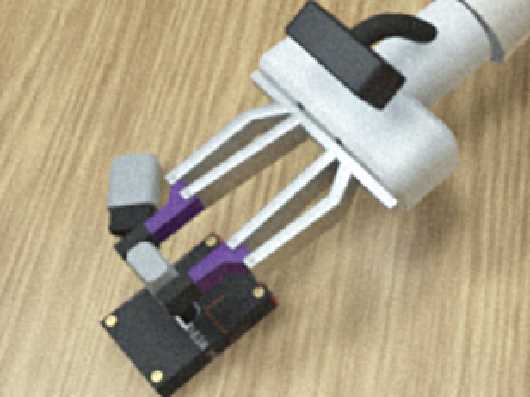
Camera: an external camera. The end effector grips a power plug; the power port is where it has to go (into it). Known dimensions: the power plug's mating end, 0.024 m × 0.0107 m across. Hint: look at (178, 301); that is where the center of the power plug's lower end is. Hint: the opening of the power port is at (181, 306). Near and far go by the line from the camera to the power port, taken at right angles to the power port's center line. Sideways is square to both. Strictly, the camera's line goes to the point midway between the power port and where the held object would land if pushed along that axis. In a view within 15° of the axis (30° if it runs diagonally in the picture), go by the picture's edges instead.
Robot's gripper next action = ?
It's lined up and straight, so guide it straight in.
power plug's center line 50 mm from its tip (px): (148, 263)
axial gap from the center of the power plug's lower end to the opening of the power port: 6 mm
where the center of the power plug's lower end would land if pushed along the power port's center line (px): (181, 306)
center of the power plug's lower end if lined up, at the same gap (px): (178, 301)
